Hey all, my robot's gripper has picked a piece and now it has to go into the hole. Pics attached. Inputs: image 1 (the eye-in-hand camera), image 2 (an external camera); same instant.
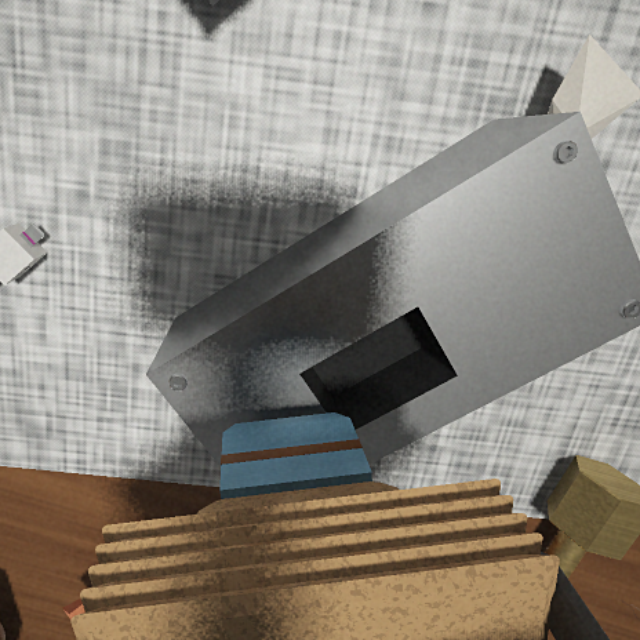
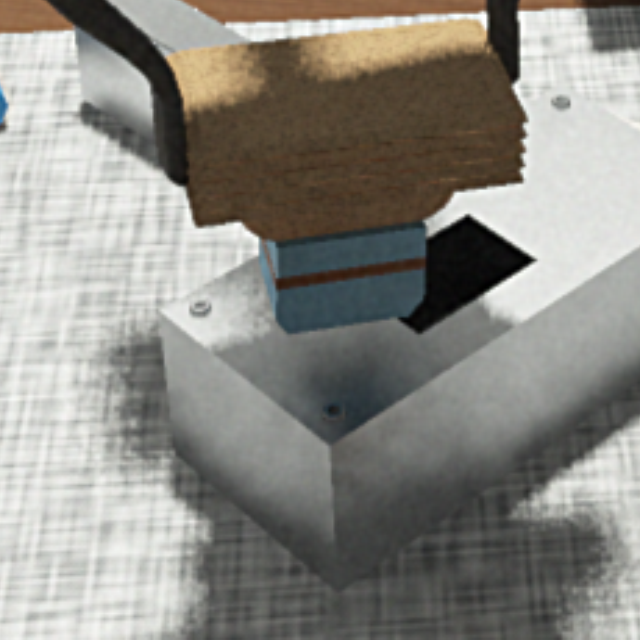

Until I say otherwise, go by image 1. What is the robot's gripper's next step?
Tilt the piece's back end 3° left, pivoting on its tip. Roll it 27° counterclockwise, as seen from its back end. Shift the piece 24 mm right and 7 mm towards the camera. Then slide it straight in.
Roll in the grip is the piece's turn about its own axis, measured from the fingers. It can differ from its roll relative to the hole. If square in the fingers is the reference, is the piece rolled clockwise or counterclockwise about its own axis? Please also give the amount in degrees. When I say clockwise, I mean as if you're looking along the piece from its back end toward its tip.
clockwise, 11°
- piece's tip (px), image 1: [287, 443]
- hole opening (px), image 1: [378, 374]
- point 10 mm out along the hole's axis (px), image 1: [389, 397]
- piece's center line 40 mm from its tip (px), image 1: [315, 618]
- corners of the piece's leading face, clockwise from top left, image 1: [235, 423], [334, 412], [336, 462], [241, 474]
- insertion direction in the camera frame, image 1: [0.00, -0.31, 0.95]
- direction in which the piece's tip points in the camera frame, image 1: [-0.06, -0.32, 0.94]
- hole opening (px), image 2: [444, 272]
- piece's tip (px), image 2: [340, 301]
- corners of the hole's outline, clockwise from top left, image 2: [348, 283], [468, 213], [538, 260], [419, 335]
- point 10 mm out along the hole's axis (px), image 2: [443, 231]
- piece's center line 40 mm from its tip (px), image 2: [344, 125]
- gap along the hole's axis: 8 mm
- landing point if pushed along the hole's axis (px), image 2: [341, 333]
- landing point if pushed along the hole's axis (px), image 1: [285, 424]
